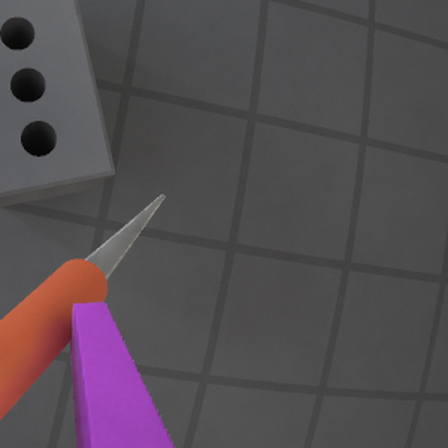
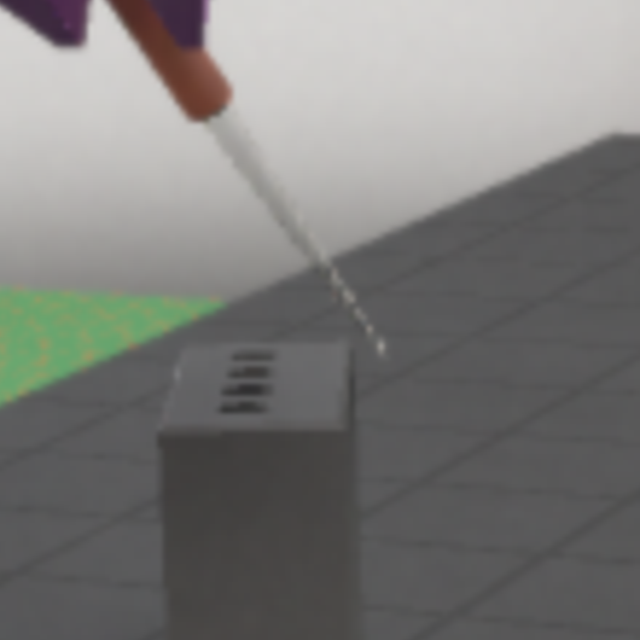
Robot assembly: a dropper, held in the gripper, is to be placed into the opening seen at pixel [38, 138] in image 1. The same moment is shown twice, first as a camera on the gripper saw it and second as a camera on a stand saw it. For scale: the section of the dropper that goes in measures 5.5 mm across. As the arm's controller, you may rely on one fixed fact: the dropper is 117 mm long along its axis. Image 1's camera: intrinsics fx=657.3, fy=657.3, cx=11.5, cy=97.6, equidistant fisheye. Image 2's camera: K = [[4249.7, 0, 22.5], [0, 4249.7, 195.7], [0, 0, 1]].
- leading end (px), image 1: (162, 196)
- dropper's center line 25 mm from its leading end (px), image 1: (130, 231)
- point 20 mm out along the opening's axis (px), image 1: (42, 126)
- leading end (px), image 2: (386, 359)
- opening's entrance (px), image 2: (243, 408)
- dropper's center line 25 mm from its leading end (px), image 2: (302, 237)
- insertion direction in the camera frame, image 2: [0.05, 0.98, 0.17]
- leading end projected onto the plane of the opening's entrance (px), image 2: (389, 433)
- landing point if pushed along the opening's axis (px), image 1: (151, 198)
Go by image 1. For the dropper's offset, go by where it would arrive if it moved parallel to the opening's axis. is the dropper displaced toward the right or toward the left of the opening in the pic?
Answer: toward the right
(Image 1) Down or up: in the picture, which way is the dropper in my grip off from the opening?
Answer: down
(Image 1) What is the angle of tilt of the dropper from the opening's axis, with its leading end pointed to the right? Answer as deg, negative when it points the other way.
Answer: +26.7
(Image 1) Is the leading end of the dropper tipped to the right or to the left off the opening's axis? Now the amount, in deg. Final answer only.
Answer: 26.7° right
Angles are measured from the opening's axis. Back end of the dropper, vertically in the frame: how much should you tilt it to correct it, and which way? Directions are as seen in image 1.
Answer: 17.5°, up
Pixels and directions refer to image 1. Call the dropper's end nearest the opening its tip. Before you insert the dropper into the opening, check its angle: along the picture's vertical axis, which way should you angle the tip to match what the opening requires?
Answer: Down
